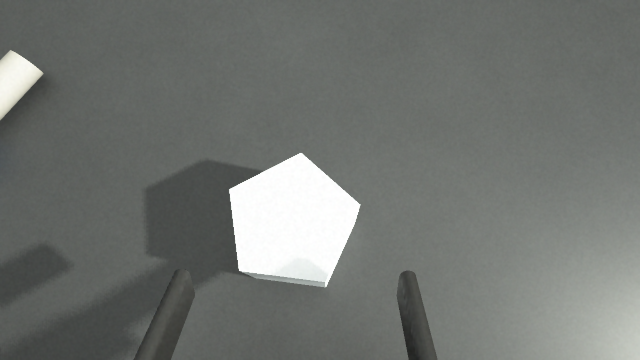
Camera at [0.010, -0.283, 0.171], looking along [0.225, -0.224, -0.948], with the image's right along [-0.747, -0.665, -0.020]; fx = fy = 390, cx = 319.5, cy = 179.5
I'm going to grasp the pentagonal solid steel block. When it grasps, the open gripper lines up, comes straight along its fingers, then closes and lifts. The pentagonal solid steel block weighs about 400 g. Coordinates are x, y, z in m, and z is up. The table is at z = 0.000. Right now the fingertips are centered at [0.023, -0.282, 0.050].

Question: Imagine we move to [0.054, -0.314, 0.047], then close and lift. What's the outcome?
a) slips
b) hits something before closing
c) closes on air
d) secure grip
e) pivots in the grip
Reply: c

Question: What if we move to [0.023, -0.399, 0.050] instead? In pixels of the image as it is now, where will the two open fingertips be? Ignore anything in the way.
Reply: [428, 35] and [596, 34]

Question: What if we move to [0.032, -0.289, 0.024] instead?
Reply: [214, 253] and [378, 254]

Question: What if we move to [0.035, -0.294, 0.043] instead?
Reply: [203, 231] and [387, 232]
